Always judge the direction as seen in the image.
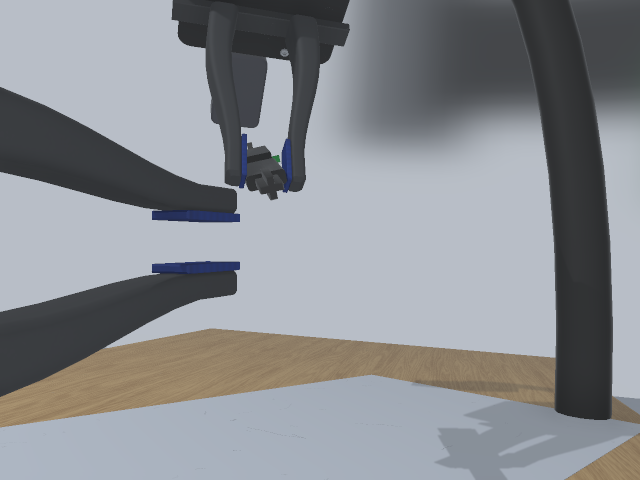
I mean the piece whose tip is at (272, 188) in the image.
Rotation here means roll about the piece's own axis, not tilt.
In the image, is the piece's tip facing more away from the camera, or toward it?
toward
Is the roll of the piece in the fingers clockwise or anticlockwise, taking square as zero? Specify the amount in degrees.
19° anticlockwise
